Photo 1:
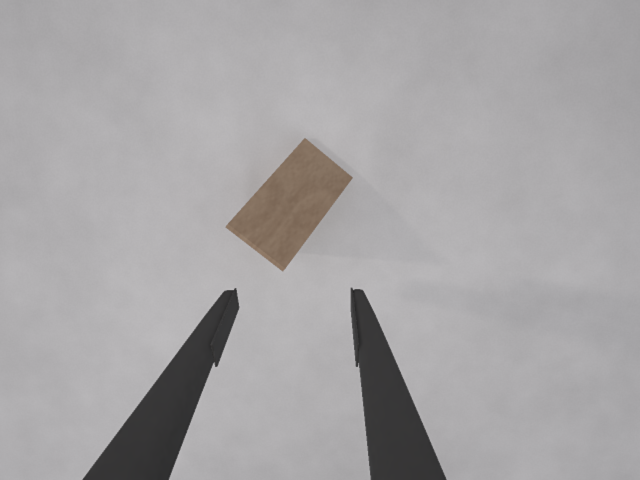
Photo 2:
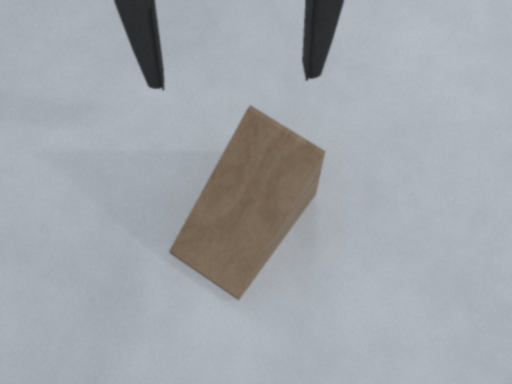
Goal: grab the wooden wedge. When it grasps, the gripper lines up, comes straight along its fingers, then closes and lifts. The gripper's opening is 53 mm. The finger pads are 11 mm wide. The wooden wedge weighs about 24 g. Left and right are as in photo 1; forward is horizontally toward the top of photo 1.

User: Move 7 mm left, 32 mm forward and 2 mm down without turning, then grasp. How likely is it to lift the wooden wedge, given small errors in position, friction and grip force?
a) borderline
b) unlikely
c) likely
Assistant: b

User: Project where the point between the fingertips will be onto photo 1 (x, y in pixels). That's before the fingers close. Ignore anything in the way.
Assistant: (279, 230)

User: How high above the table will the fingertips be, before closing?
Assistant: 39 mm

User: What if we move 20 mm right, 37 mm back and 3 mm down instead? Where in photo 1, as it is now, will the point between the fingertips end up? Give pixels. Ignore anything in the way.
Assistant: (336, 365)
